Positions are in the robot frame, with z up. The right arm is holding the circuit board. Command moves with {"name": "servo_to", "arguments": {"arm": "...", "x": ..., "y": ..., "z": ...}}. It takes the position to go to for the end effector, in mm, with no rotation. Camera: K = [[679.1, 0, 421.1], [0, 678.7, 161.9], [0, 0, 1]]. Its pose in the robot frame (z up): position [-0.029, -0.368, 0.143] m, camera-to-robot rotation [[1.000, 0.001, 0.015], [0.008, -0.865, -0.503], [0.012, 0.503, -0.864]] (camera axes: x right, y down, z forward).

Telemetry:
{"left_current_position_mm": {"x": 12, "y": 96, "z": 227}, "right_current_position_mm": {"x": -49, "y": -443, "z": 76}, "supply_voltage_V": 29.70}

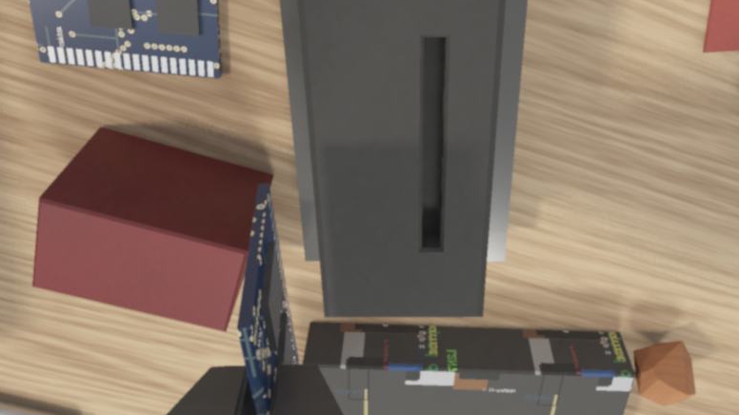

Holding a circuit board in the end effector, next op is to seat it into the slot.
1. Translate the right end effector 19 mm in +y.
{"name": "servo_to", "arguments": {"arm": "right", "x": -49, "y": -424, "z": 76}}

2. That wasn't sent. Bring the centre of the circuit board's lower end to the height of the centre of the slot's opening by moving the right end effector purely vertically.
{"name": "servo_to", "arguments": {"arm": "right", "x": -49, "y": -443, "z": 65}}
